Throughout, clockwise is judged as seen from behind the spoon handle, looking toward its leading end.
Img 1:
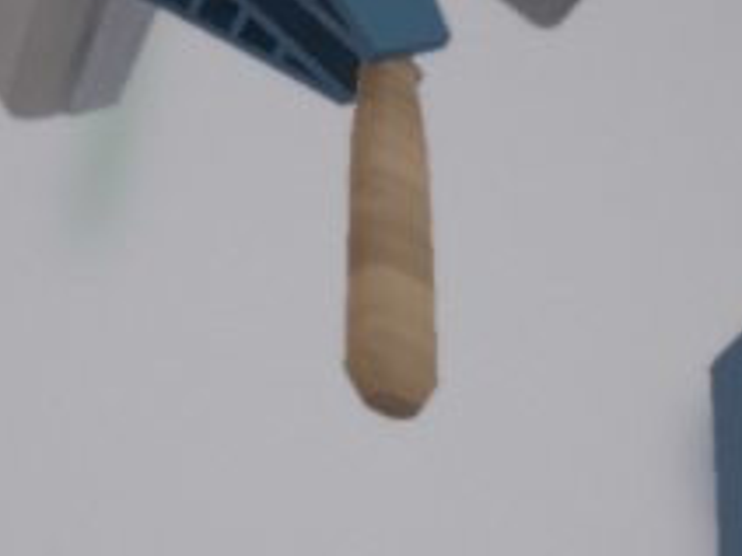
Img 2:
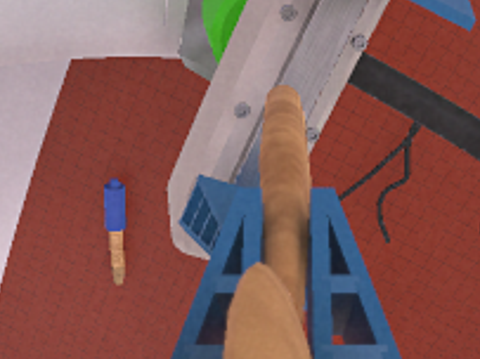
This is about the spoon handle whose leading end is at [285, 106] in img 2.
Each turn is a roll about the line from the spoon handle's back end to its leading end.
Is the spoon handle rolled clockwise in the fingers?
No
